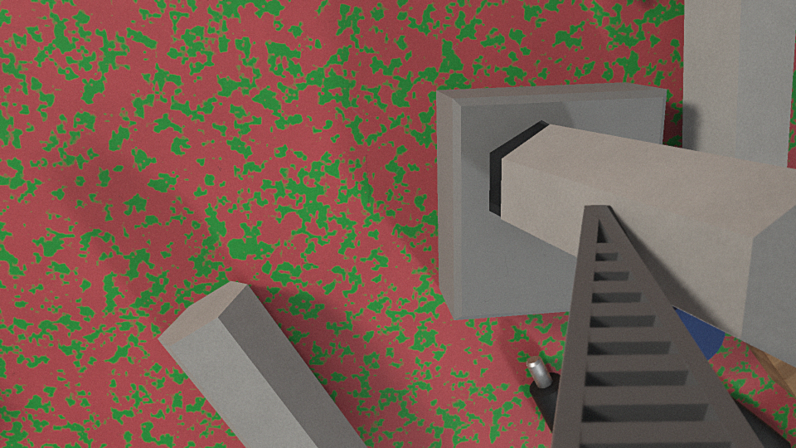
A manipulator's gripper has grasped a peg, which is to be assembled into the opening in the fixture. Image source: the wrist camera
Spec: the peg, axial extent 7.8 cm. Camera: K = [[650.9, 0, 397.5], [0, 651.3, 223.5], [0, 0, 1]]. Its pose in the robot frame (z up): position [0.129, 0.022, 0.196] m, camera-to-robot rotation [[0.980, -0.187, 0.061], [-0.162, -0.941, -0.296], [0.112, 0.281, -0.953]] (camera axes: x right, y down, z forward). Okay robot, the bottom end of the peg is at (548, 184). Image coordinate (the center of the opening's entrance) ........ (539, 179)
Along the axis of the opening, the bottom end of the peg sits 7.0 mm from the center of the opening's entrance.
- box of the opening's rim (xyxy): [489, 123, 590, 232]
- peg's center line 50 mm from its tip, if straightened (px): (635, 243)
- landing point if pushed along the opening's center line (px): (539, 178)
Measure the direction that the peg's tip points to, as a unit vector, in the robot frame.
[-0.21, 0.00, -0.98]
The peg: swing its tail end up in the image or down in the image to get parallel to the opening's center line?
down
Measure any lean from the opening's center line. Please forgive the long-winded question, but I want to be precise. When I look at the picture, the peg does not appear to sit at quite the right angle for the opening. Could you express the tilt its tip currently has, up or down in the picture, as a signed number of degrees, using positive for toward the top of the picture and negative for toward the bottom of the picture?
-1.7°
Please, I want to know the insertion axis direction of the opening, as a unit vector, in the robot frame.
[0.00, 0.00, -1.00]
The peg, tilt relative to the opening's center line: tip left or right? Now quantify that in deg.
left, 12.1°
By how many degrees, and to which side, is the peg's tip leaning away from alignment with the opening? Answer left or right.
12.1 degrees, left
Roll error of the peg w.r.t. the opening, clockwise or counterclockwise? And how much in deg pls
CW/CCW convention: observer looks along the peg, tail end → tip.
clockwise, 0.8°
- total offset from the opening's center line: 0.1 mm
